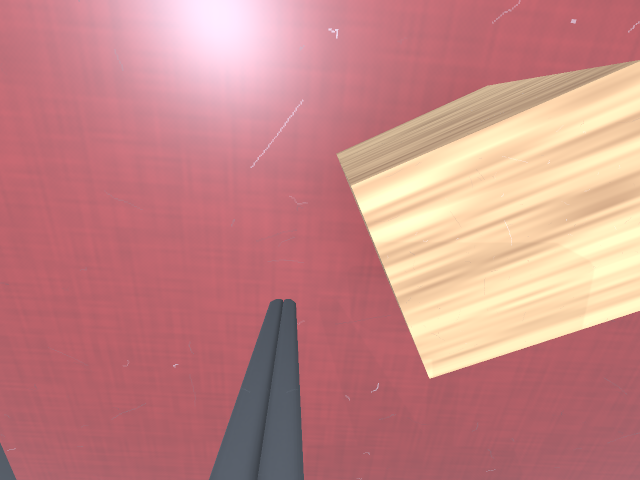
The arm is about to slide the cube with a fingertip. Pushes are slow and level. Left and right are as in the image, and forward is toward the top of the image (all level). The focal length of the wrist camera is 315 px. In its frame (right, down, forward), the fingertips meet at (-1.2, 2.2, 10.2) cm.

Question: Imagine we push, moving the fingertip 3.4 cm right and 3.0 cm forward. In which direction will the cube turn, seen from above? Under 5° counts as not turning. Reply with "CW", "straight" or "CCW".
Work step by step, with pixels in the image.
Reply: The push goes from (283, 306) to (397, 217).
In the image, it goes mostly right.
The center of mass is at (462, 213). Projected to the push's height, it's at (483, 227).
The push's line passes above the center of mass.
Pushing right, above the center of mass, turns it clockwise.
Answer: CW
